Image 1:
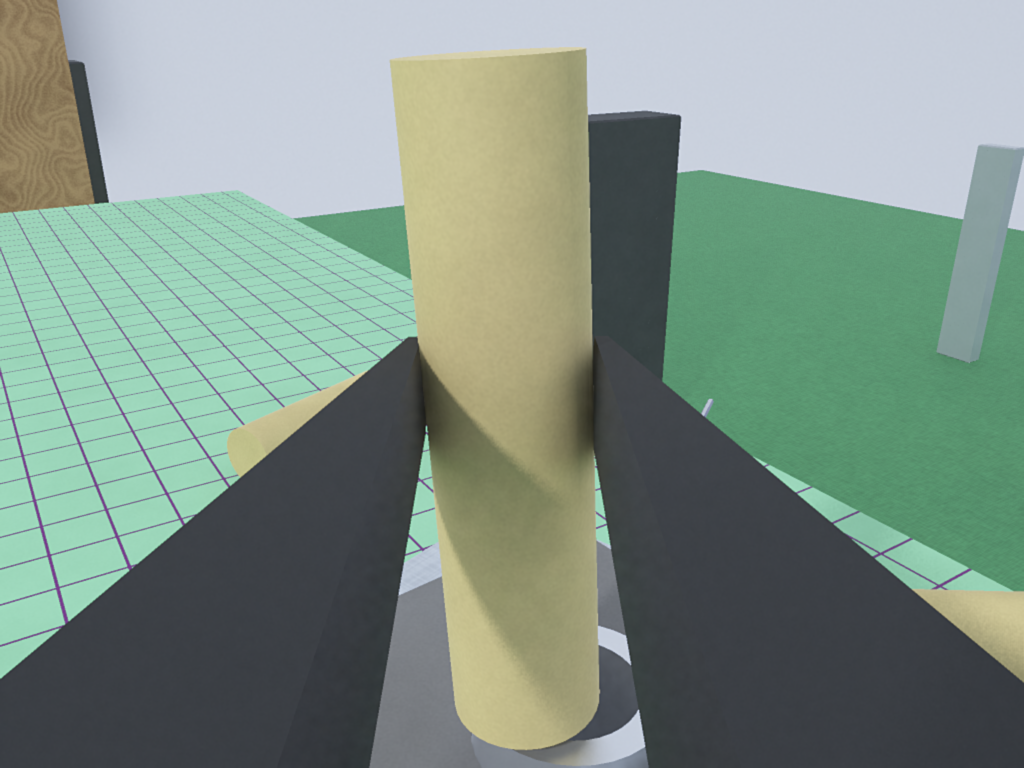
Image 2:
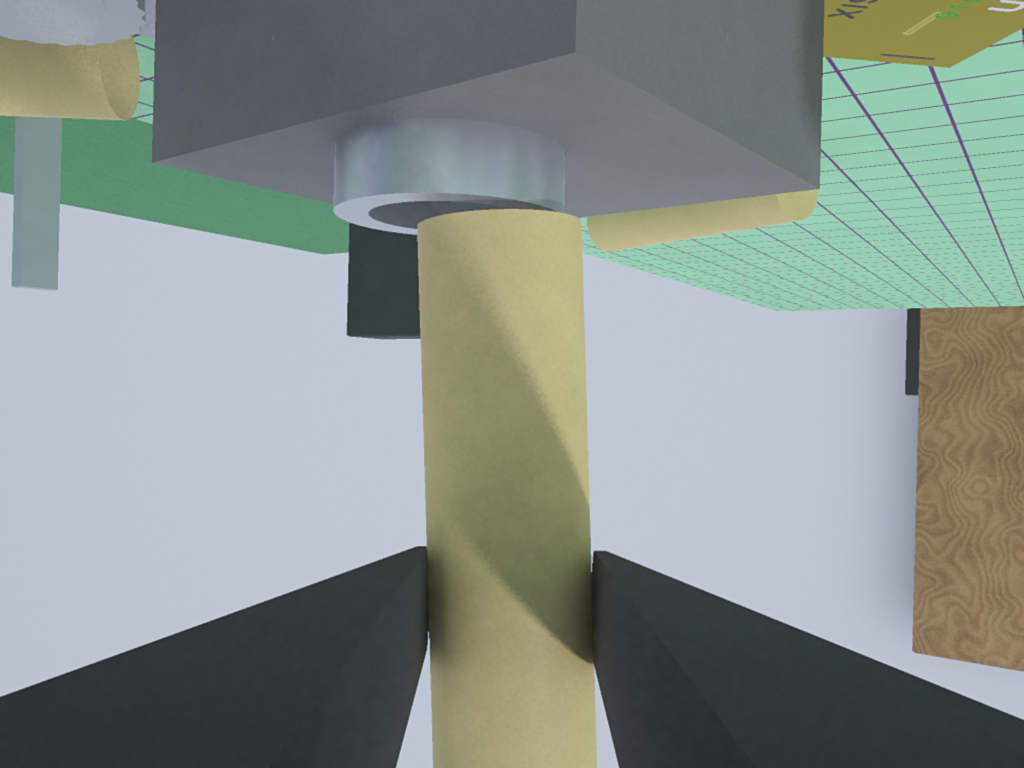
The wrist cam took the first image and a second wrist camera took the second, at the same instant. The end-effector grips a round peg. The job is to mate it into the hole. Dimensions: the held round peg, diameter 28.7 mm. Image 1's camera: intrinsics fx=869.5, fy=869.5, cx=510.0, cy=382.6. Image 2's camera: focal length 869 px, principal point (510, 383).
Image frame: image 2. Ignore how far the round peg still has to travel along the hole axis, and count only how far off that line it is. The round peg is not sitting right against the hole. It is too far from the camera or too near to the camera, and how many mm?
Too near to the camera, by 4.6 mm.
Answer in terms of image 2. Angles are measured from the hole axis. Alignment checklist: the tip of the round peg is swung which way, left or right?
left
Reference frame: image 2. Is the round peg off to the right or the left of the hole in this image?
The right
